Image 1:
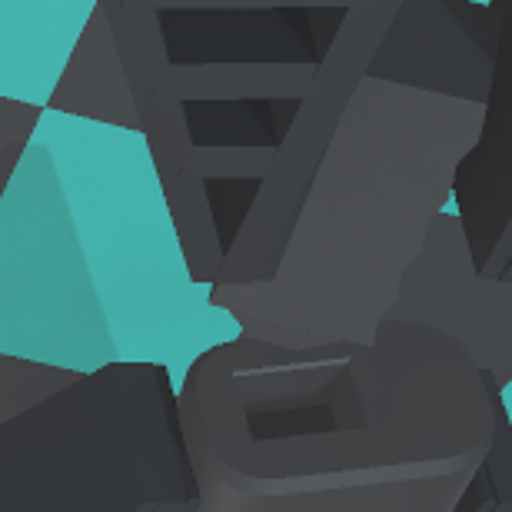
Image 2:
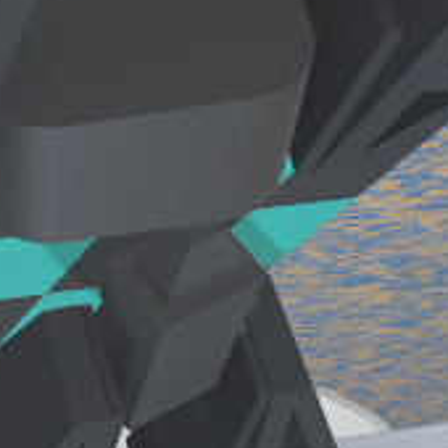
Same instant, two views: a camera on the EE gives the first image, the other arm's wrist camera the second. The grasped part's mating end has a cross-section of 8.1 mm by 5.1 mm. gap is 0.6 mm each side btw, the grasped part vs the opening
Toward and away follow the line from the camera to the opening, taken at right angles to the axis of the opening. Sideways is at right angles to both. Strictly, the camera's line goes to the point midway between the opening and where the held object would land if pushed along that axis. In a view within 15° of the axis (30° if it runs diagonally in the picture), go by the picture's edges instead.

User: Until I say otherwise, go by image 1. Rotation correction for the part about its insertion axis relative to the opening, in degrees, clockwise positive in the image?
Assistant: -25

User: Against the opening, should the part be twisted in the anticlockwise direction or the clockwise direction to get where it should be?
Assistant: anticlockwise

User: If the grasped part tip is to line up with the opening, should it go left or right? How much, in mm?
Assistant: 3 mm right

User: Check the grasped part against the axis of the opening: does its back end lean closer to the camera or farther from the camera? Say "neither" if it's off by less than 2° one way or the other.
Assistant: Farther

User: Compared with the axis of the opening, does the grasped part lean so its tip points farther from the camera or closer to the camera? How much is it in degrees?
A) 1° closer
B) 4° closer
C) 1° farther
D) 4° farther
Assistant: B

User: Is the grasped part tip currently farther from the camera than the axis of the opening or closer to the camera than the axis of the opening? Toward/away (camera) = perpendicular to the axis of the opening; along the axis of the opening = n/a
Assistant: Closer

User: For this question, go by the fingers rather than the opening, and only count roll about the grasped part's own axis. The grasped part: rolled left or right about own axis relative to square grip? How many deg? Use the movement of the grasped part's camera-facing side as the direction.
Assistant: 20° left
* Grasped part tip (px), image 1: (276, 333)
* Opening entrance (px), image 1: (301, 399)
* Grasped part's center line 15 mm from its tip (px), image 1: (335, 197)
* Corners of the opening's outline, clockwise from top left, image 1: (235, 374), (348, 360), (368, 425), (253, 438)
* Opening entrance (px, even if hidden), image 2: (159, 159)
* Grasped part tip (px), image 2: (199, 230)
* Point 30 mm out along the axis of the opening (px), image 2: (135, 339)
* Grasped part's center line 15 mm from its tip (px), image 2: (171, 313)
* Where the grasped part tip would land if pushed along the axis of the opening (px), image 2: (213, 155)
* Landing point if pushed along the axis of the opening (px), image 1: (249, 410)
